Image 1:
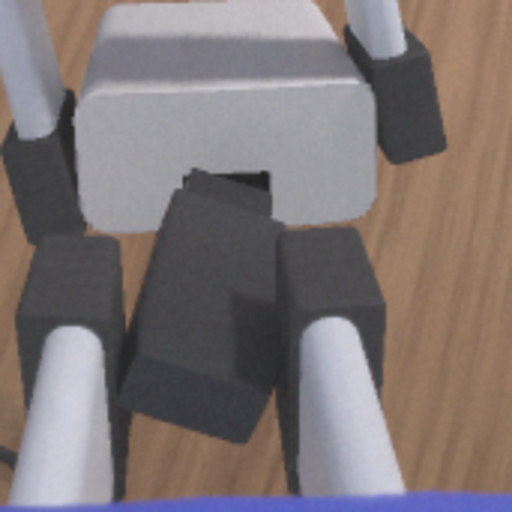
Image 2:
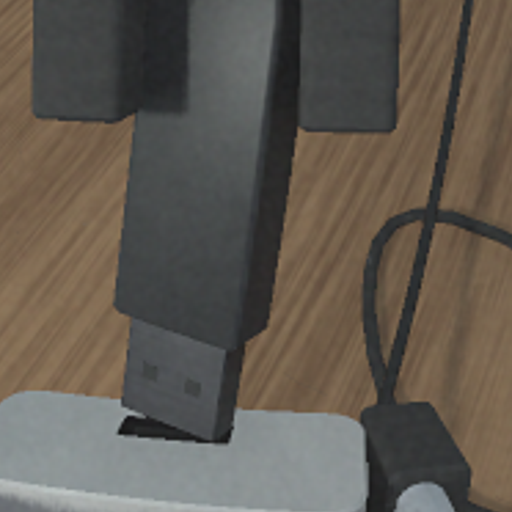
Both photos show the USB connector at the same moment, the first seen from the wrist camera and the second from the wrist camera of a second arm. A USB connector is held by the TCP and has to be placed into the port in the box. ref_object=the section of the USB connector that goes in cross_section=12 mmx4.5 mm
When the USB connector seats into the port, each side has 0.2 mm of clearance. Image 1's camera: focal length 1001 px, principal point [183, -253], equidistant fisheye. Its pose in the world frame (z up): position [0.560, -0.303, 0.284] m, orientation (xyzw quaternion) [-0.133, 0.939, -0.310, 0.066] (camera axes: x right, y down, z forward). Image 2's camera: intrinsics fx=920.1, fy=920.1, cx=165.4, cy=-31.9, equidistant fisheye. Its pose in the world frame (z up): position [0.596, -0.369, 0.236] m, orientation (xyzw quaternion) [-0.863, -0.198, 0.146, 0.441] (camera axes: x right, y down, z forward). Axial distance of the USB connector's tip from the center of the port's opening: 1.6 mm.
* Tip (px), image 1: [227, 193]
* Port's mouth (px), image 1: [226, 188]
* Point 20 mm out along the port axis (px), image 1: [235, 251]
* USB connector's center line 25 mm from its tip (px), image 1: [213, 276]
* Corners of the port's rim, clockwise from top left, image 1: [182, 174], [270, 170], [270, 201], [183, 206]
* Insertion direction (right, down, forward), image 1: [-0.02, 0.03, 1.00]
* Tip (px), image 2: [175, 417]
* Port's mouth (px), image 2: [175, 430]
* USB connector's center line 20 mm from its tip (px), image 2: [198, 252]
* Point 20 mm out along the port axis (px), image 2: [176, 263]
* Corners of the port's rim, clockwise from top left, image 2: [126, 415], [234, 424], [228, 445], [115, 434]
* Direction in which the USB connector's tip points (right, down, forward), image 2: [-0.12, 0.99, 0.02]
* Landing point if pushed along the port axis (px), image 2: [175, 430]
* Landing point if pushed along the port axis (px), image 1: [226, 188]
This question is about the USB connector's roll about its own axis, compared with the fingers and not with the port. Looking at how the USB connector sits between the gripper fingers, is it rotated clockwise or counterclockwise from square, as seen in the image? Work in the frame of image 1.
Clockwise
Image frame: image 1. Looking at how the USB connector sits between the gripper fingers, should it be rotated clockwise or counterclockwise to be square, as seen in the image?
Counterclockwise
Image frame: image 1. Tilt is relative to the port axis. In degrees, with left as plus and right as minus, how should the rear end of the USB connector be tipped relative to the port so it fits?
-6.7°
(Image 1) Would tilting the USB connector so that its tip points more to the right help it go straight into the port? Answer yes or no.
no
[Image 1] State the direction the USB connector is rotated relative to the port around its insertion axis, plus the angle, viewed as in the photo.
clockwise, 20.8°
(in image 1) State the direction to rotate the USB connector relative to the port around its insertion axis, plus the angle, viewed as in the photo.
counterclockwise, 20.8°
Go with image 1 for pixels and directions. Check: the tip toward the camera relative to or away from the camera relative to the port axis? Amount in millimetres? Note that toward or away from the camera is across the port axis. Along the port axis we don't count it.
0.0 mm
